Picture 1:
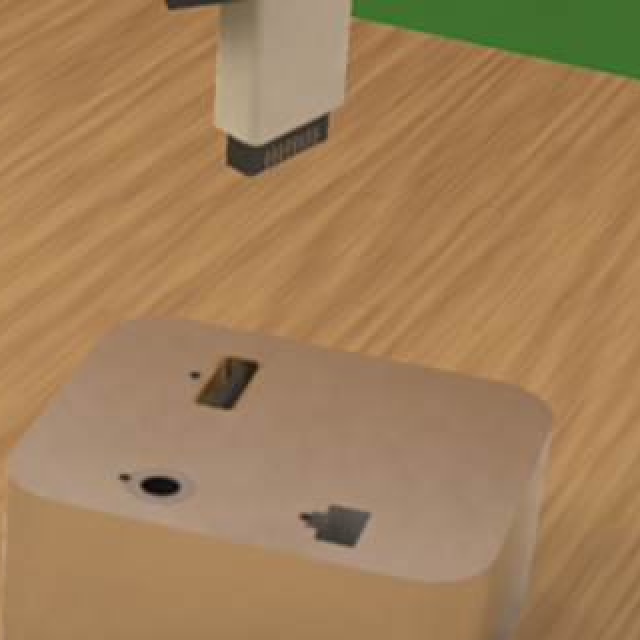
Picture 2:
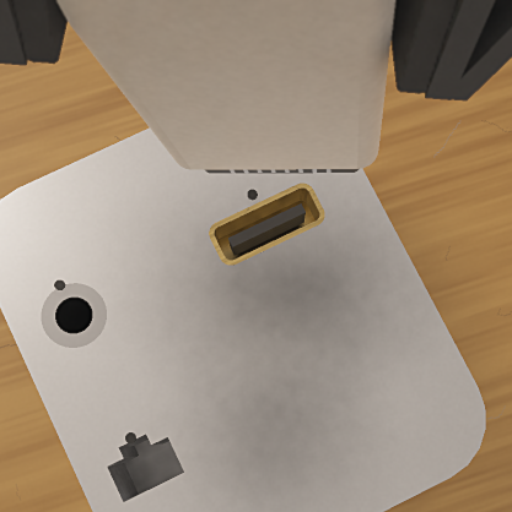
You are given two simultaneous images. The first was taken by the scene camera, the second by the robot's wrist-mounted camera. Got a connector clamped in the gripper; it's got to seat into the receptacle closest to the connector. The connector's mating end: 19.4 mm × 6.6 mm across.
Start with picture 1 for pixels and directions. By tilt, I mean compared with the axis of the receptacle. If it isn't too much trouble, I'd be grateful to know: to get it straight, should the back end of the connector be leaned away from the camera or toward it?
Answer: Away
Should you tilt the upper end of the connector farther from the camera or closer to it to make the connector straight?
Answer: farther
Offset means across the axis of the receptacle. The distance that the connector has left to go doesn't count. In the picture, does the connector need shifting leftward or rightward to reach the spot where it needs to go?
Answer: It needs shifting leftward.
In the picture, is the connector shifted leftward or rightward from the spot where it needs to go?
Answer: It's shifted rightward.
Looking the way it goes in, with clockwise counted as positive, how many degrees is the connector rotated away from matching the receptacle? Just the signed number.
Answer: +28
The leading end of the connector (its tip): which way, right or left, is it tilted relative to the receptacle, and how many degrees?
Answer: Right, 2°
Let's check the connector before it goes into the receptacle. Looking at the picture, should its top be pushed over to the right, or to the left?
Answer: Right
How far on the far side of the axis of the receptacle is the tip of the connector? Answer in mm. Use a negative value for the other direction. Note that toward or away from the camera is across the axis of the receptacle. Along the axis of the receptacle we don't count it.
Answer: -1.4
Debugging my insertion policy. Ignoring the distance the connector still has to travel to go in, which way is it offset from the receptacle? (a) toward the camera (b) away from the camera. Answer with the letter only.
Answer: a
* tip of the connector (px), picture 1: (276, 151)
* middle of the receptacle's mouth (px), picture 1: (228, 383)
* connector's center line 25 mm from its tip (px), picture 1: (284, 19)
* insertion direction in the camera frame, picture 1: [-0.04, 0.85, 0.53]
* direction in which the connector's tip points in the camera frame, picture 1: [0.01, 0.78, 0.63]
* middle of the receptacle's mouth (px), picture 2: (267, 223)
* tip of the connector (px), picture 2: (282, 147)
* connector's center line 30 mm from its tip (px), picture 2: (243, 15)
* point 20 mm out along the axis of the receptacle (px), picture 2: (266, 186)
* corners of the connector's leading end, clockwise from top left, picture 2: (205, 122), (362, 120), (361, 173), (203, 174)
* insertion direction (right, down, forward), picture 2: [-0.01, 0.12, 0.99]
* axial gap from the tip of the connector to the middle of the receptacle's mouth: 45.9 mm
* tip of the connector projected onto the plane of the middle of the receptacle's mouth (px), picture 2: (277, 247)
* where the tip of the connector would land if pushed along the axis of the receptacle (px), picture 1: (254, 389)
